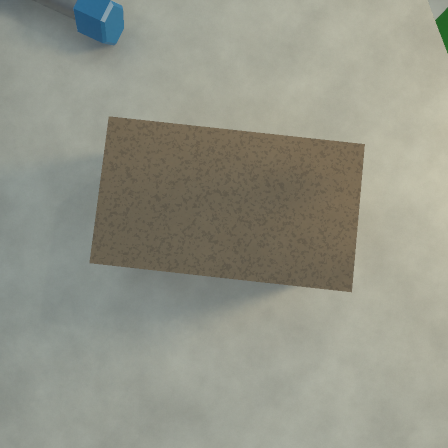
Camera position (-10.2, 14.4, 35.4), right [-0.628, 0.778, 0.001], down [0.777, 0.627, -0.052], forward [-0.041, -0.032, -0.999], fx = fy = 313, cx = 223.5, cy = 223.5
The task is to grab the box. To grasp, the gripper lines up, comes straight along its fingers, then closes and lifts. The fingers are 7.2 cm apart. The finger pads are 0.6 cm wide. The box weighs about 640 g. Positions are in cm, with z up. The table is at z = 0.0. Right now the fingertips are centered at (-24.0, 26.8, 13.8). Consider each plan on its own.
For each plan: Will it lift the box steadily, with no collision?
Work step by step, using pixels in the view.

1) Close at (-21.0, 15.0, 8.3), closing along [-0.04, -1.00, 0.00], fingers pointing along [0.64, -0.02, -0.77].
Open fingertips: (275, 122) and (338, 175)
Their height above the table: 8.3 cm
Way in: a finger hits the box at (356, 162).
Answer: No

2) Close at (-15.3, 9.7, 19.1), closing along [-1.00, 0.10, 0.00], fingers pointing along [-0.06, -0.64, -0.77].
Open fingertips: (166, 157) and (262, 62)
Their height above the table: 19.1 cm
Way in: clear.
Between the pads: nothing. They close 12.3 cm short of it.
Answer: No
